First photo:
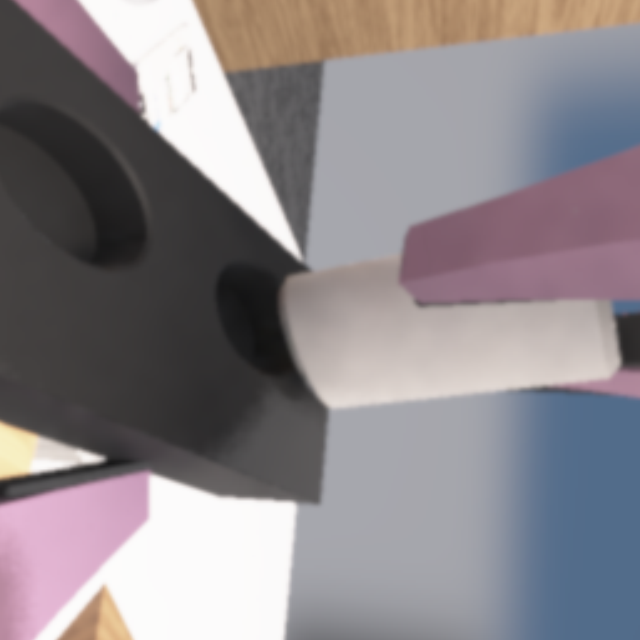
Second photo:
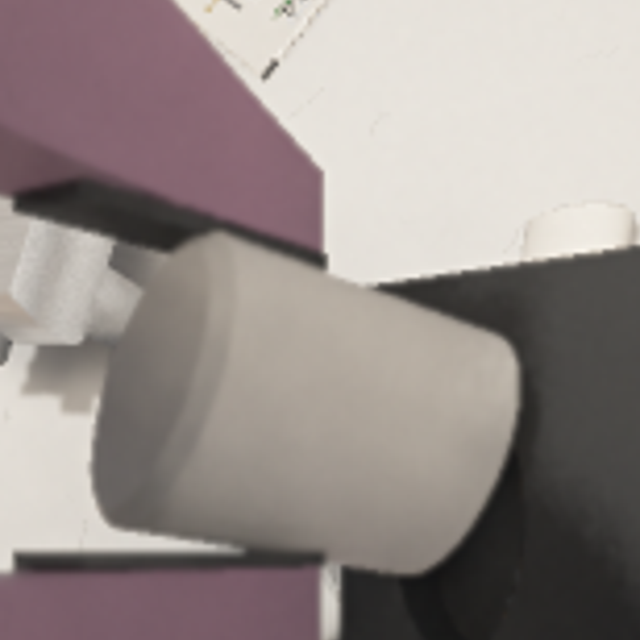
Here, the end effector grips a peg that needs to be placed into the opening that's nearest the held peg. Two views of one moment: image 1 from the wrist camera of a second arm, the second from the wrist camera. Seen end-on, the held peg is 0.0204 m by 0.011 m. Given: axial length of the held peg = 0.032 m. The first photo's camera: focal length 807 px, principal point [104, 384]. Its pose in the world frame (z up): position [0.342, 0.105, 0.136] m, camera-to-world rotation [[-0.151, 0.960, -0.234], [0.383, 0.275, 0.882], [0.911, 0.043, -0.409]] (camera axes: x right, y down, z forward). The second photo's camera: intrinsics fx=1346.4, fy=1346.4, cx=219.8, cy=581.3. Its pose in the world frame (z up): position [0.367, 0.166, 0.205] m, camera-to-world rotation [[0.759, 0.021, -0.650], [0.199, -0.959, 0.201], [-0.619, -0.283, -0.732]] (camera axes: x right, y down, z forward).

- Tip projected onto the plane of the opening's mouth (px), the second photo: [474, 462]
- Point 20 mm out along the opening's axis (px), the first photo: [433, 304]

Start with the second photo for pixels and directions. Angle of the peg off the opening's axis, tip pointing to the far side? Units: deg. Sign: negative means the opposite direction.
-7.3

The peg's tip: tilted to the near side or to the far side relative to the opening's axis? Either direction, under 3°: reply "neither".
Near side
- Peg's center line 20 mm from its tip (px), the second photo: [279, 414]

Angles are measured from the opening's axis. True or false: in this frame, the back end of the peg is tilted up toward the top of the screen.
True
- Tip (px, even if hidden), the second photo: [454, 458]
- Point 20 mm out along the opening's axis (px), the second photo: [309, 511]
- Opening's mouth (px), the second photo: [453, 525]

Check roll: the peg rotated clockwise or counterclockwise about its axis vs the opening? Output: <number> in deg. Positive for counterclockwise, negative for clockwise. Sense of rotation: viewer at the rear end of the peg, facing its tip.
-25.2

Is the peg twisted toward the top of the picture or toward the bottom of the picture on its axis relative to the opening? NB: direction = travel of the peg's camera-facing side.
Down
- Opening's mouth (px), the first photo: [263, 320]
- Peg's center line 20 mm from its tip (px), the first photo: [481, 318]

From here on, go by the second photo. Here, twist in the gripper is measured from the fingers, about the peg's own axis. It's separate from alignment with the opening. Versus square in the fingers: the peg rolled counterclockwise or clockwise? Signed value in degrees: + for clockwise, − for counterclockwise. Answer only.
+24.6
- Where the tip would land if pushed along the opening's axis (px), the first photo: [281, 347]
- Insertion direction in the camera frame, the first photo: [-0.78, 0.03, 0.63]

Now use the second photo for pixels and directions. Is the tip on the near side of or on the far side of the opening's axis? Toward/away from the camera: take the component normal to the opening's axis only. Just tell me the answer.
Near side

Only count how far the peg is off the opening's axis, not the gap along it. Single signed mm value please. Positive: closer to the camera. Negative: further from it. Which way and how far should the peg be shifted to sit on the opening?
-1
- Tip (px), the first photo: [304, 346]
